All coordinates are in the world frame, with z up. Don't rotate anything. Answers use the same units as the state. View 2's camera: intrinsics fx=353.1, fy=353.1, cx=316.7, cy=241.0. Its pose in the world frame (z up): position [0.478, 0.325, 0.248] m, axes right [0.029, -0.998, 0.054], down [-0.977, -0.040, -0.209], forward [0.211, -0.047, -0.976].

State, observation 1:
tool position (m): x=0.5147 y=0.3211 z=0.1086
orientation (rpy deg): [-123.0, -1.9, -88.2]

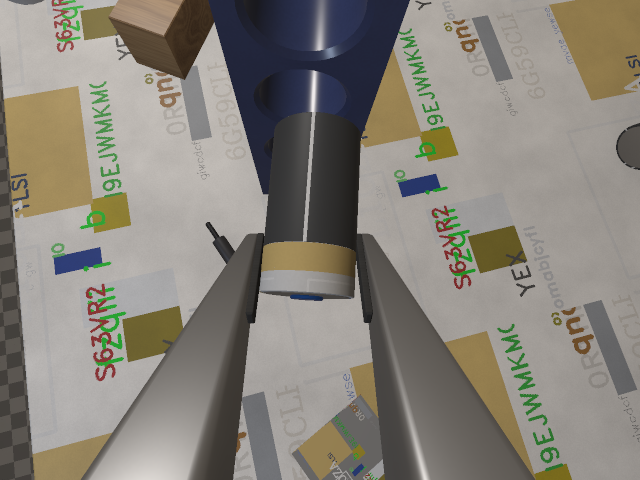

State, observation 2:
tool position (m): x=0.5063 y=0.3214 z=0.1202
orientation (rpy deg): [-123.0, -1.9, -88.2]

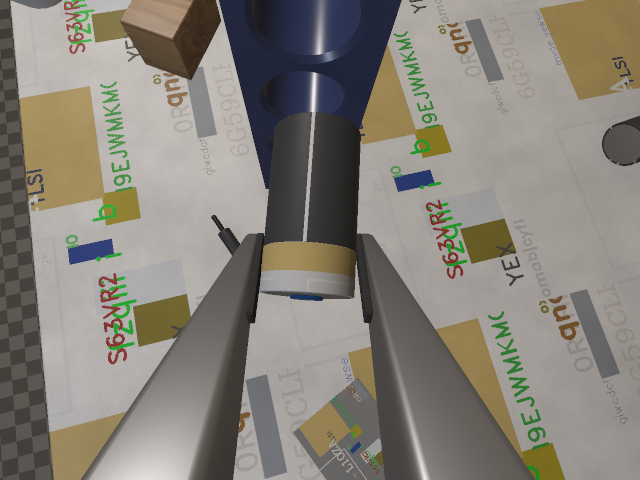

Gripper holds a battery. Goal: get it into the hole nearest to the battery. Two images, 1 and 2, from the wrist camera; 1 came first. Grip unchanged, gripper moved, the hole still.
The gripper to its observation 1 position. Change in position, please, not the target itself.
x=0.0084 y=-0.0003 z=-0.0116
